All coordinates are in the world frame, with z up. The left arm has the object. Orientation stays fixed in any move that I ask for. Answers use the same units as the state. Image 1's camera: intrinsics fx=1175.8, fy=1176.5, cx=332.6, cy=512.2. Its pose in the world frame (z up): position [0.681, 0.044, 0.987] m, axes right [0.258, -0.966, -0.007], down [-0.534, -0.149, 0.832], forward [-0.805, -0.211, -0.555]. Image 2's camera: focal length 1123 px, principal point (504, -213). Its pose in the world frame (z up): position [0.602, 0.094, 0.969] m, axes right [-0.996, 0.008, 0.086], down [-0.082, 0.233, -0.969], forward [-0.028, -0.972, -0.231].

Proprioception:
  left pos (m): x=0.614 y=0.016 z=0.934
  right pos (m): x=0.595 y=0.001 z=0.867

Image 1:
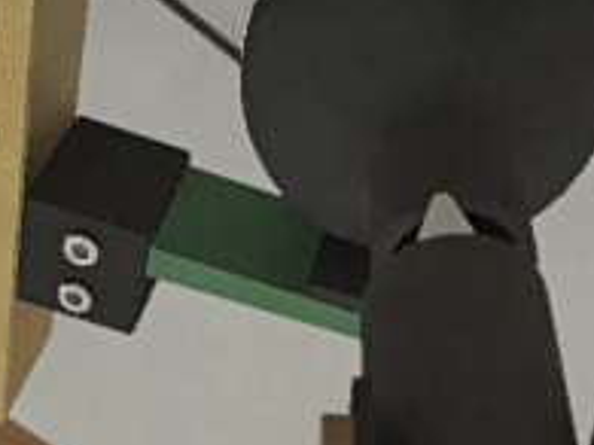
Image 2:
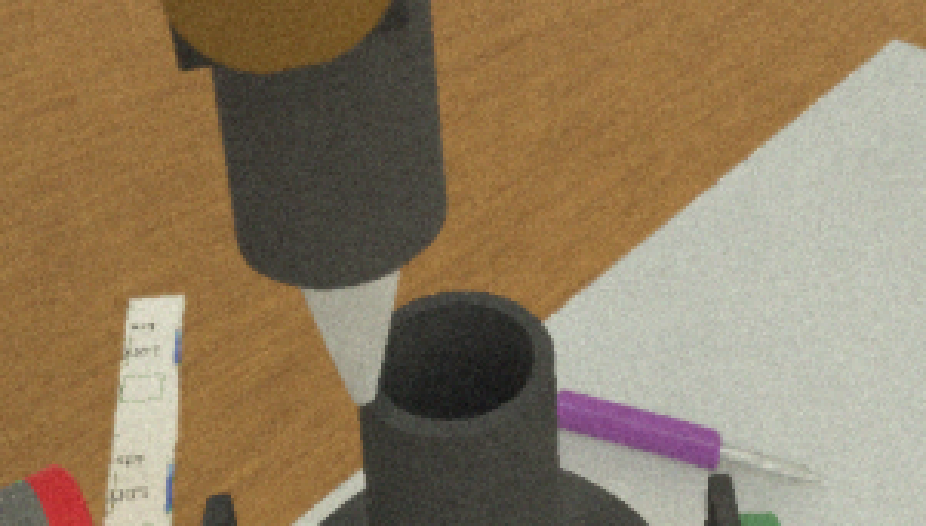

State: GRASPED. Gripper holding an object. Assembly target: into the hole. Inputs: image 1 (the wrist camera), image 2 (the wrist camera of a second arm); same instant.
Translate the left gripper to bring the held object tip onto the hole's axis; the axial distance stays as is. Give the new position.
x=0.606 y=0.012 z=0.935
